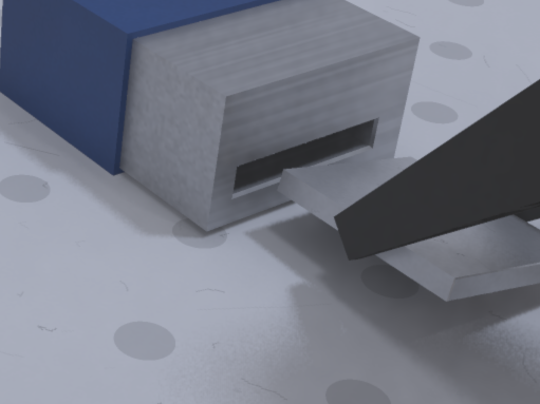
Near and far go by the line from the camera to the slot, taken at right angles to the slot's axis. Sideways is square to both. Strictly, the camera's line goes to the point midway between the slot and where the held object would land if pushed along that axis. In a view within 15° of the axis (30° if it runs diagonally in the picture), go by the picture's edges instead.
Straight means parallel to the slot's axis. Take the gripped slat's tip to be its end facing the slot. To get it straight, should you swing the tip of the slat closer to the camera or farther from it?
closer

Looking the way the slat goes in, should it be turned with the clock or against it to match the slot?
Against it

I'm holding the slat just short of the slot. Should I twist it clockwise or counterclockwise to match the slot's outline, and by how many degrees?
Counterclockwise, 11 degrees.

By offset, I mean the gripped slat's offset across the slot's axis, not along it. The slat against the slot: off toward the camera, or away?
away

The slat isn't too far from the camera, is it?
Yes, it is.

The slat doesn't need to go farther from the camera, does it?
No, it doesn't.
